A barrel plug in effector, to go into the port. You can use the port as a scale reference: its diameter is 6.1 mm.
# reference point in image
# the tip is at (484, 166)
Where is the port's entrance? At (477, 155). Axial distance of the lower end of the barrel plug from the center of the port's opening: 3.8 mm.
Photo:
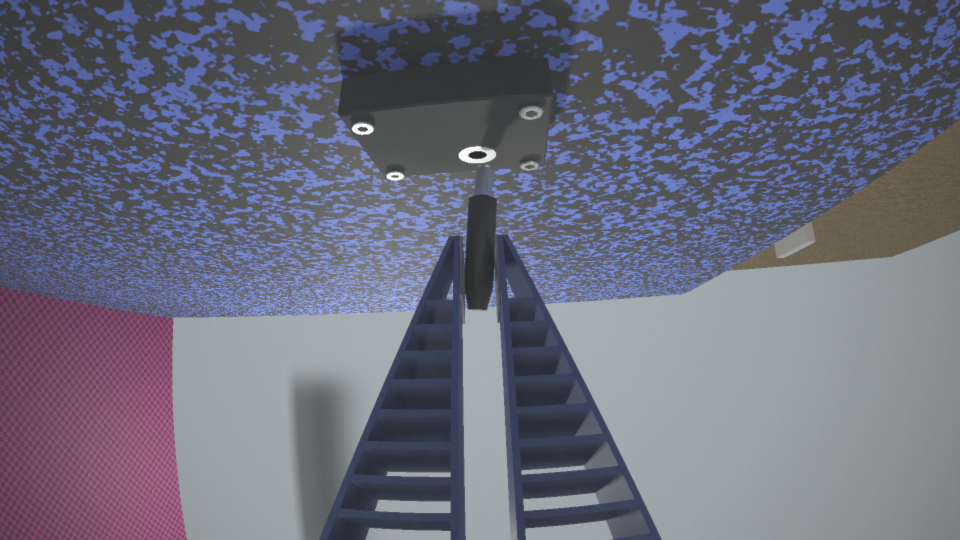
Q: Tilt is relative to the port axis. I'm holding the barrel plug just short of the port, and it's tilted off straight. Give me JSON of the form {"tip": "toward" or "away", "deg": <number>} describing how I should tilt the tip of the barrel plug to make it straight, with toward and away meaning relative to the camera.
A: {"tip": "away", "deg": 3}
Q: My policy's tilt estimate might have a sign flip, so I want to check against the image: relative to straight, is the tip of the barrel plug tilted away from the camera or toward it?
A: The tip is tilted toward the camera.
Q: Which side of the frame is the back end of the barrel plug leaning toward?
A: Left
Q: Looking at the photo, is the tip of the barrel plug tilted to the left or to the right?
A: To the right.
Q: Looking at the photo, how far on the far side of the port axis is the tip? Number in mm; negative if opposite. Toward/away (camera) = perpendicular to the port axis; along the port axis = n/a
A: +1.0
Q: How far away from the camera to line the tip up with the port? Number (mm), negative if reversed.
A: -1.0
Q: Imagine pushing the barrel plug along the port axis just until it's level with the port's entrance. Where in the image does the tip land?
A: (483, 156)
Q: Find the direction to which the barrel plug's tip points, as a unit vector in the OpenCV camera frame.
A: [0.05, -0.99, 0.15]
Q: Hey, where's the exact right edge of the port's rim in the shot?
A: (487, 154)
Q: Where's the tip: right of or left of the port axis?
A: right
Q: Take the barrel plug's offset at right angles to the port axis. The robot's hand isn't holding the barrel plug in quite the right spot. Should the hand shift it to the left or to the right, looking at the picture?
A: It should shift it to the left.
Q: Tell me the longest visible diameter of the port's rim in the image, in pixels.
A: 19
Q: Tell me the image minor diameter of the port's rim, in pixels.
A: 8
